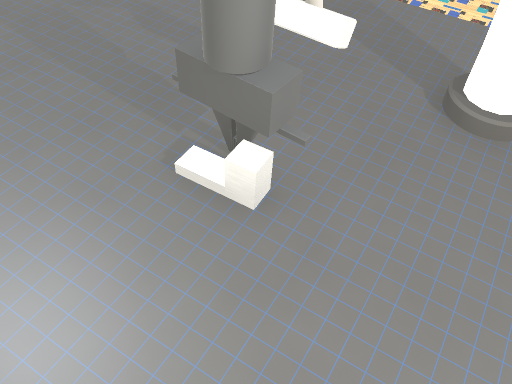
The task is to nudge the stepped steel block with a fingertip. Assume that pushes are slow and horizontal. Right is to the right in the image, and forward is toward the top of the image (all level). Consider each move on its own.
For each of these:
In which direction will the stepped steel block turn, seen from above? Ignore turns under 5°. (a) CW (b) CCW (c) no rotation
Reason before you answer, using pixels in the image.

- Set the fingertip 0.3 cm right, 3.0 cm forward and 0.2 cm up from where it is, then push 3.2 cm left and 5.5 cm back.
Center of mass: (234, 173)
Path: (240, 128) to (199, 170)
Looking along the push, its line passes 3.1 cm right of the center of mass.
Pushing on the right turns it counterclockwise.
Answer: b

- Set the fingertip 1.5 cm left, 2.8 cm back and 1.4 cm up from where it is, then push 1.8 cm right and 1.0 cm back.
Center of mass: (234, 173)
Path: (216, 162) to (238, 172)
The line of the push goes through the center of mass.
That leaves almost no lever to turn it.
Answer: c

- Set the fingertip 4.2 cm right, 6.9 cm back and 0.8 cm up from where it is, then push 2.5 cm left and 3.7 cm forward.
Center of mass: (234, 173)
Path: (289, 209) to (257, 173)
Looking along the push, its line passes 1.7 cm right of the center of mass.
Pushing on the right turns it counterclockwise.
Answer: b

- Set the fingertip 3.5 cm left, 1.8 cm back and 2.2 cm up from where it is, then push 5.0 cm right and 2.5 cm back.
Center of mass: (234, 173)
Path: (192, 146) to (253, 170)
The line of the push goes through the center of mass.
That leaves almost no lever to turn it.
Answer: c

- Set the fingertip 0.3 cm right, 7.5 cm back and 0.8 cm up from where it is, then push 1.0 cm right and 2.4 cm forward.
Center of mass: (234, 173)
Path: (237, 213) to (250, 190)
Looking along the push, its line passes 1.8 cm right of the center of mass.
Pushing on the right turns it counterclockwise.
Answer: b
